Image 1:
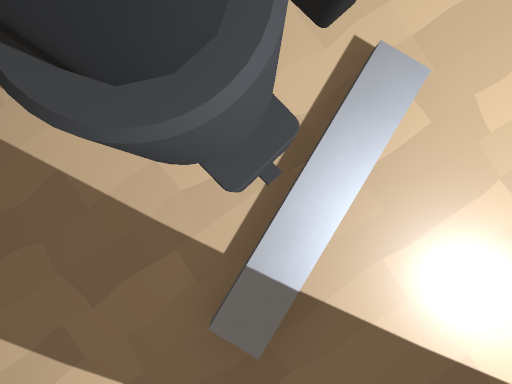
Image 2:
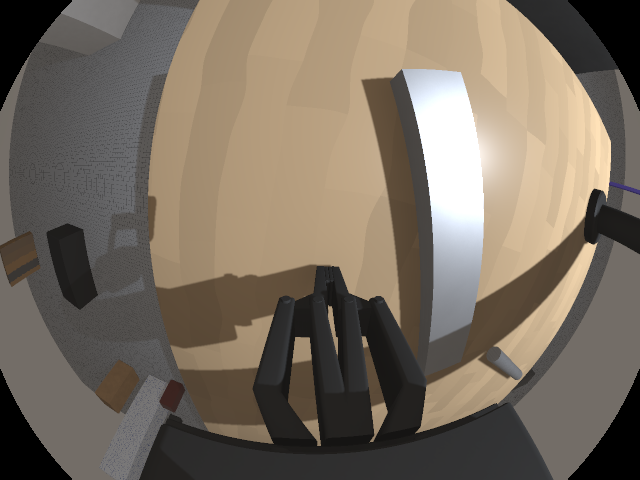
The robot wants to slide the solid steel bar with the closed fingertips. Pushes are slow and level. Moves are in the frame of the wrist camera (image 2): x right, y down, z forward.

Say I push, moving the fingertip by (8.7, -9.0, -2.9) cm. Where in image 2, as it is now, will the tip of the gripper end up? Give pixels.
(456, 144)

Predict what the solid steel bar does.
It slides, and turns clockwise by about 20° (seen from above).

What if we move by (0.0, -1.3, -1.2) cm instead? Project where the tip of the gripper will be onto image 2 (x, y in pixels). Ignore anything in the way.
(328, 260)

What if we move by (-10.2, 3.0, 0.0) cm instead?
(196, 311)
